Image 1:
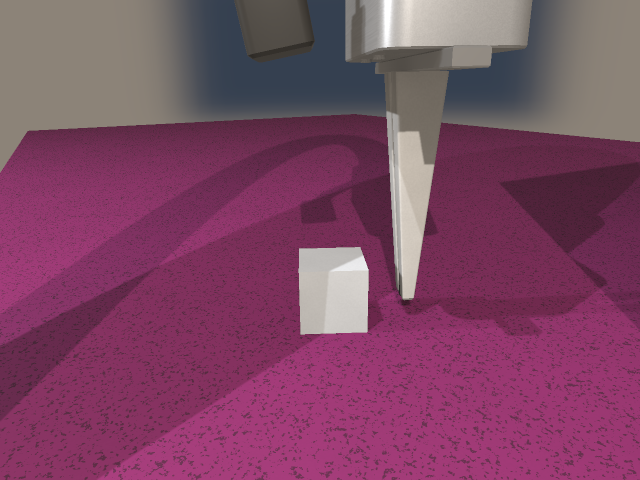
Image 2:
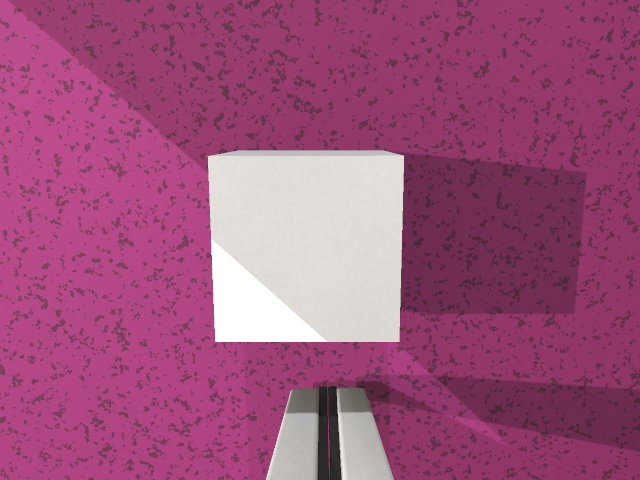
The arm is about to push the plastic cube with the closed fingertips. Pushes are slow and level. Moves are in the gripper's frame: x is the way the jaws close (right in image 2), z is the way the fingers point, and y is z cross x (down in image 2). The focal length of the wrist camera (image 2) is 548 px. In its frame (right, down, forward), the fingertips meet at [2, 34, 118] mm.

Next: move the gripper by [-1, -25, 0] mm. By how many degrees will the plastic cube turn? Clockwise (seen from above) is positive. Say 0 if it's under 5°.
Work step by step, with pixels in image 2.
The push goes from [327, 397] to [318, 286].
In image 2, it goes mostly up.
The center of mass is at [308, 234]. Projected to the push's height, it's at [309, 229].
The push's line passes through the center of mass.
Pushing up, through the center of mass, slides it with almost no turn.
Answer: 0

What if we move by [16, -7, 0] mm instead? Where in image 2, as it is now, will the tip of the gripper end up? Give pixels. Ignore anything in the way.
[404, 364]
